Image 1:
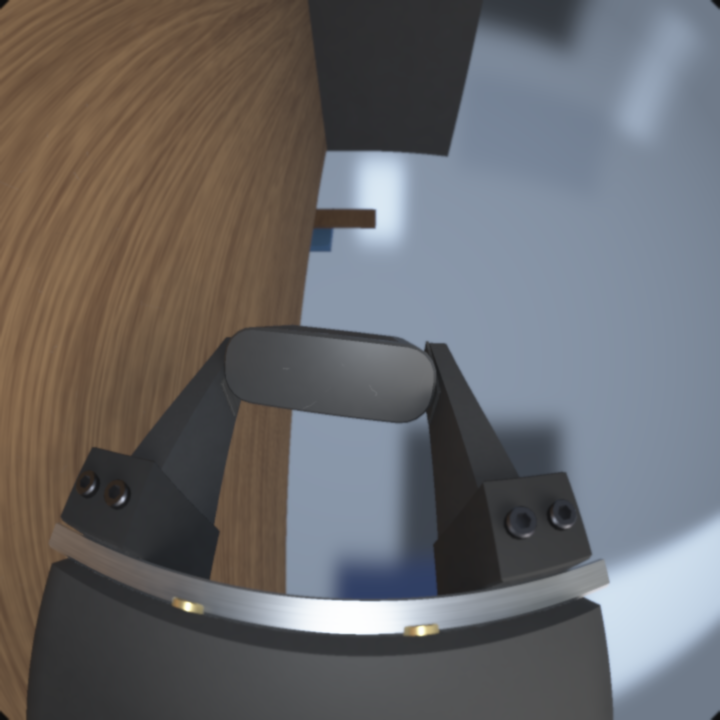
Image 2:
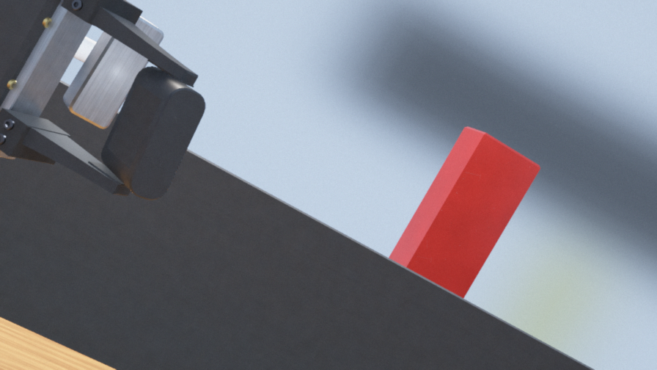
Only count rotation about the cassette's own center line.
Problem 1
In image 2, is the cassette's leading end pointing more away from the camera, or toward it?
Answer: Toward
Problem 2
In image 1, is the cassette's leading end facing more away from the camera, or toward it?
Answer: Away
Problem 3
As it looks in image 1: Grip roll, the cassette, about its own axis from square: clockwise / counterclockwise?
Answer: Clockwise
